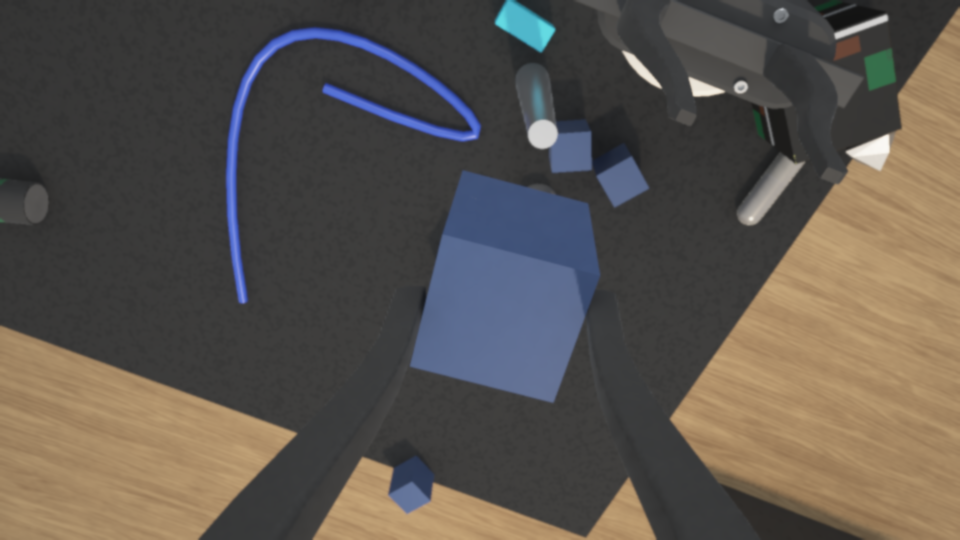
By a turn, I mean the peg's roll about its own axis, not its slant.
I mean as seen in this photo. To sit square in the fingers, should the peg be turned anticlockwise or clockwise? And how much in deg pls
anticlockwise, 15 degrees
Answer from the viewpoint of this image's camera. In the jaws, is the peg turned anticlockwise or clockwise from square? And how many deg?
clockwise, 15 degrees
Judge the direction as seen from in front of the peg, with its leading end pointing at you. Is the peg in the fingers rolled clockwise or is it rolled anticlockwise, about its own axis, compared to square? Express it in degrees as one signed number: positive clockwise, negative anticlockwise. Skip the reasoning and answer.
-15
